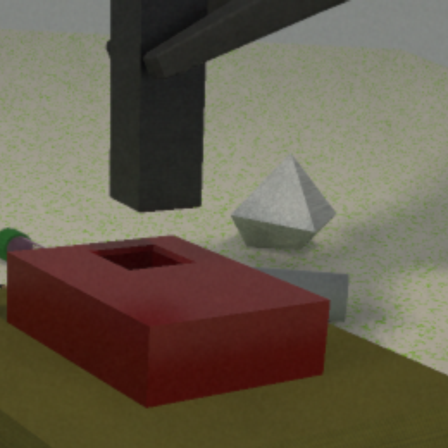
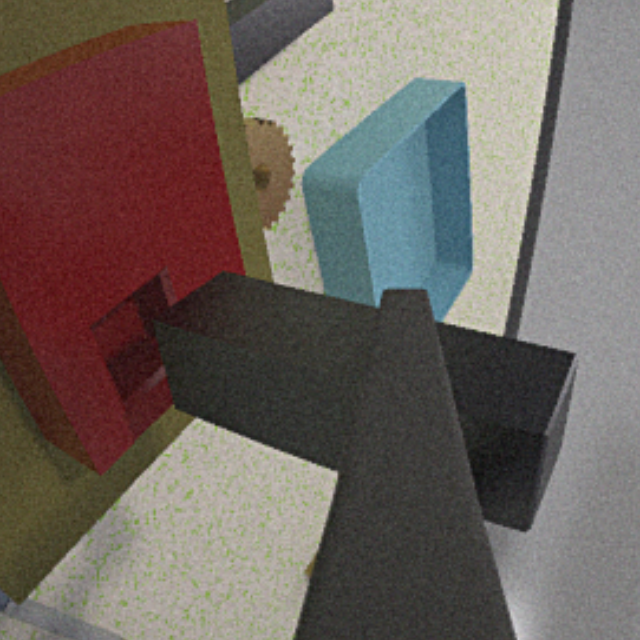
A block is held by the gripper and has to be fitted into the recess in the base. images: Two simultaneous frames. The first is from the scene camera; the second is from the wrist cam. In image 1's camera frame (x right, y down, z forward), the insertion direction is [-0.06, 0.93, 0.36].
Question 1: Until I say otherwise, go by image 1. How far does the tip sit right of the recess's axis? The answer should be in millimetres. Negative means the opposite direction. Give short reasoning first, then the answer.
Tip at [155, 203], recess at [142, 256]
Gap along the axis ≈ 18.5 mm
Pushed straight in, it lands at [152, 261]
Its miss has a component of 10.3 px right
Scale that way ≈ 3.2 px/mm
Offset = 10.3 / 3.2 = 3.2 mm
So: 3.2
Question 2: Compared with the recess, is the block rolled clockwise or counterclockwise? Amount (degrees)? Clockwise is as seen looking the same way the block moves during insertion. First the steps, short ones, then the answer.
Across its tip, its midline runs from [125, 205] to [183, 200]
Matched to the recess, that would run from [127, 206] to [182, 199]
So it's rolled about 7° clockwise
So: Clockwise, 7°
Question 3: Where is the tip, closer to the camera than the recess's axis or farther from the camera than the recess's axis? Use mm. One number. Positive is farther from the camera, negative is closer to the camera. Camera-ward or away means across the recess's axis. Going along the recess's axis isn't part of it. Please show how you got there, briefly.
Image 1: tip at [155, 203], recess at [142, 256]
Image 2: tip at [196, 338], recess at [144, 340]
Let g be the gap along the axis, d the offset away from image 1's camera, and s the offset to the right in image 1
s ≈ 3.2 mm
In image 1 it looks 16.5 mm out along the axis: 0.97 g + 0.25 d = 16.5
In image 2 it looks -4.2 mm across the axis (down is positive): 0.94 d + 0.33 s = -4.2
Solving: g = 18.5 mm, d = -5.6 mm
So: -5.6
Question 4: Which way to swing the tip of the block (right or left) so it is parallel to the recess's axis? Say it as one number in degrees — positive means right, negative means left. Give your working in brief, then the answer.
Tip at [155, 203]
50 mm back along its center line: [158, 33]
If it were straight, that would be at [162, 33]
The difference has a component of 4.7 px left
At about 3.44 px/mm, that's 4.7 / 3.44 = 1.4 mm
Its rear end leans asin(1.4 / 50) = 2° that way, so its tip points right
So: -2
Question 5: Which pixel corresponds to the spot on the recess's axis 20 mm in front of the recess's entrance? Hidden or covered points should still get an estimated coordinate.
[145, 193]
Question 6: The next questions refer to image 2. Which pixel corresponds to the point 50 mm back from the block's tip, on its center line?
[427, 408]
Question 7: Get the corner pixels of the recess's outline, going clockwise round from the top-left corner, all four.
[94, 329], [163, 275], [187, 348], [127, 404]
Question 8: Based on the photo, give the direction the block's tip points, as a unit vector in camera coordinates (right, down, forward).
[-0.91, -0.20, 0.37]
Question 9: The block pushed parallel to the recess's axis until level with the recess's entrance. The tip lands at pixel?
[137, 316]
